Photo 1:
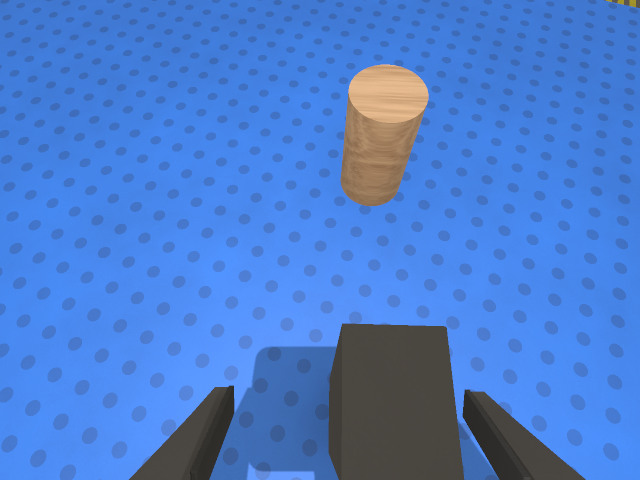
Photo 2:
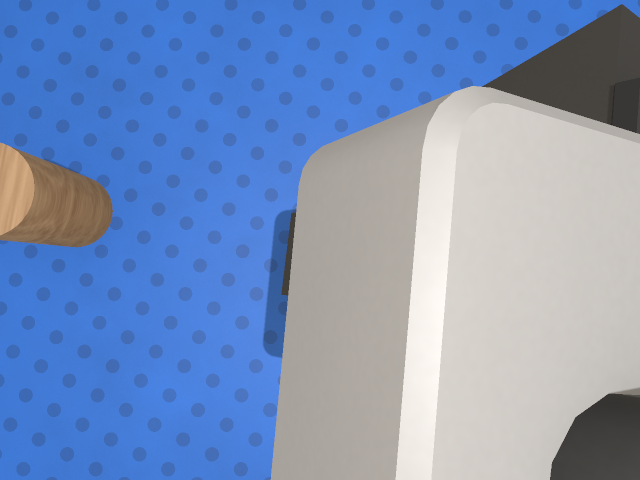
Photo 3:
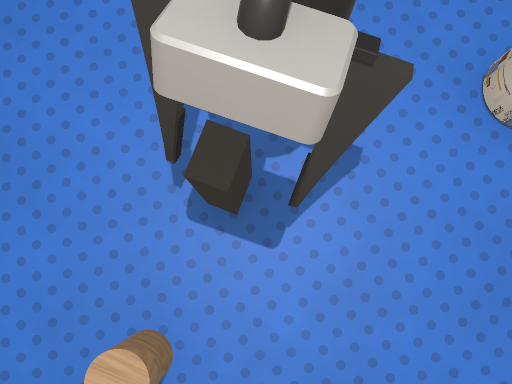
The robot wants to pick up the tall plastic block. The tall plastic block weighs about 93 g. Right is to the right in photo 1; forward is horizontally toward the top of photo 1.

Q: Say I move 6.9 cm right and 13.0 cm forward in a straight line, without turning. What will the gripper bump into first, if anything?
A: The cylinder
